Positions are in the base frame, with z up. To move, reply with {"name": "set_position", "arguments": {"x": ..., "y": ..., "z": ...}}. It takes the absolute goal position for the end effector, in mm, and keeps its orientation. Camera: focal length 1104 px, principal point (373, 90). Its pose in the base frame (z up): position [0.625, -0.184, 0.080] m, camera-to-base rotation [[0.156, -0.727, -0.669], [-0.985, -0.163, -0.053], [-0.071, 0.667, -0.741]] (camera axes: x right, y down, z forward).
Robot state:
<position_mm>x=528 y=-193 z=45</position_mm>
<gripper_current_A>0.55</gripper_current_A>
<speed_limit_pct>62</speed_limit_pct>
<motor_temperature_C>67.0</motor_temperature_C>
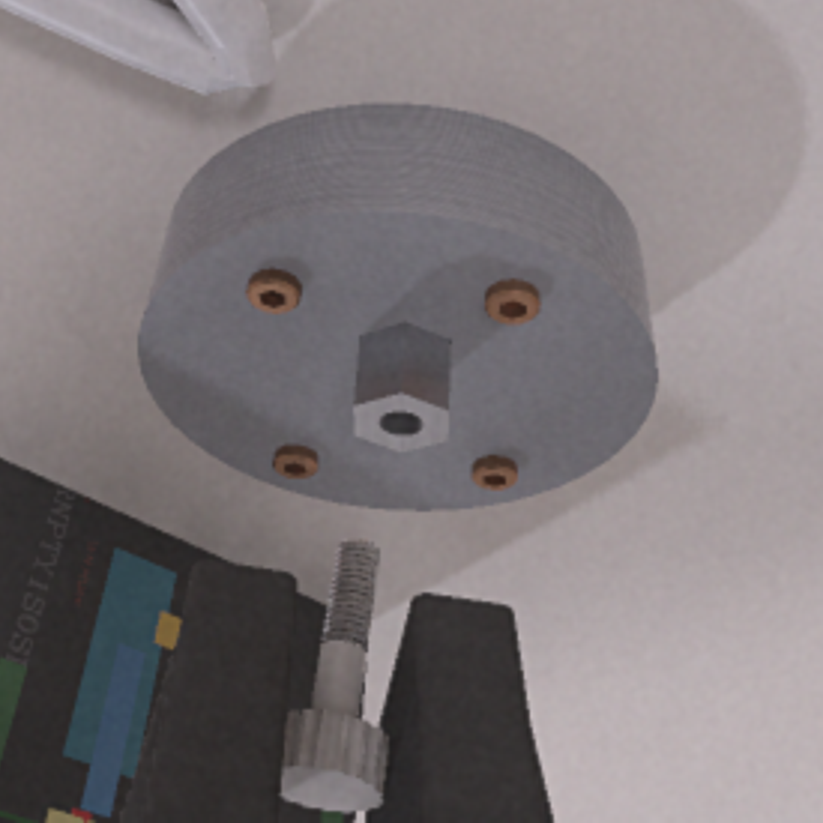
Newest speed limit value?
62%

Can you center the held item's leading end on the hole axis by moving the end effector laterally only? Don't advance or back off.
{"name": "set_position", "arguments": {"x": 530, "y": -196, "z": 45}}
